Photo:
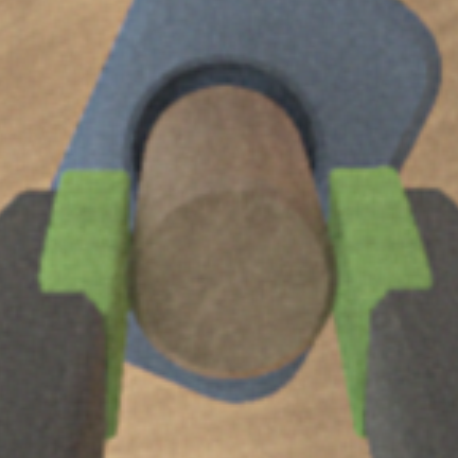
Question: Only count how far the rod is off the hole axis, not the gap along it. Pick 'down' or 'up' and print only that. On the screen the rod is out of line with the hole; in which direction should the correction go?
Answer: up
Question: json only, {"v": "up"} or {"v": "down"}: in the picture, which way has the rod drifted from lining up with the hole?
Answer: {"v": "down"}
